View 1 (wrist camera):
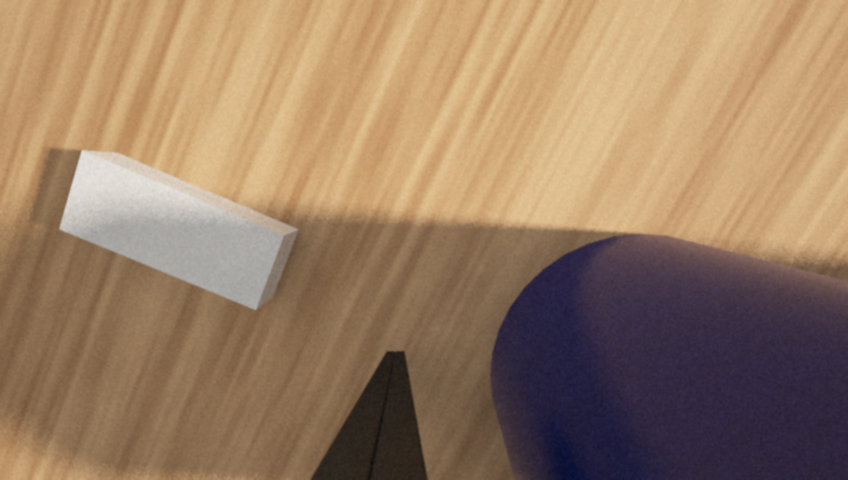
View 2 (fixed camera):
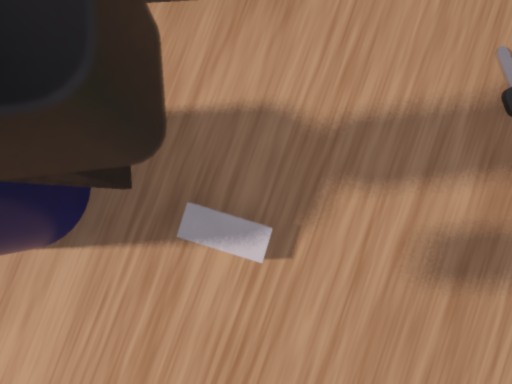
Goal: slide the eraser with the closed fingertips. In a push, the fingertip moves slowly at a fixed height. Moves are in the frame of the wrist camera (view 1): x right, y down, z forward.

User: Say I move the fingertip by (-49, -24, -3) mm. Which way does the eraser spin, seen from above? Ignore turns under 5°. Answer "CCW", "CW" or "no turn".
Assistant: CW

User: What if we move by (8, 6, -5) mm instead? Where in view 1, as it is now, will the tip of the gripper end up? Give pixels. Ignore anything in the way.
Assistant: (425, 401)
